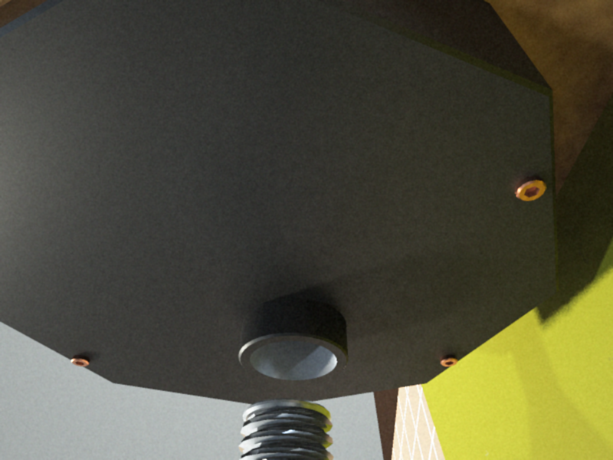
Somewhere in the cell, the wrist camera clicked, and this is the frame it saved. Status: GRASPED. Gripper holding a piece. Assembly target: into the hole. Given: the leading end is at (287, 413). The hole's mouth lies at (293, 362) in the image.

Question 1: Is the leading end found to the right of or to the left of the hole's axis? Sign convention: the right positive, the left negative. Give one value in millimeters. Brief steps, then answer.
Leading end at (287, 413), hole at (293, 362)
Gap along the axis ≈ 10.0 mm
Pushed straight in, it lands at (289, 363)
Its miss has a component of 3.6 px to the left
Scale that way ≈ 4.94 px/mm
Offset = 3.6 / 4.94 = 0.7 mm
=> -0.7
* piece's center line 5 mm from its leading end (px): (286, 442)
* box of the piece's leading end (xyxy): [246, 398, 328, 427]
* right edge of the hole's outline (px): (336, 363)
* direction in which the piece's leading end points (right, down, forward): [0.02, -0.74, 0.67]
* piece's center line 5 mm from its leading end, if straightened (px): (286, 442)
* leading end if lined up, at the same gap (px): (291, 412)
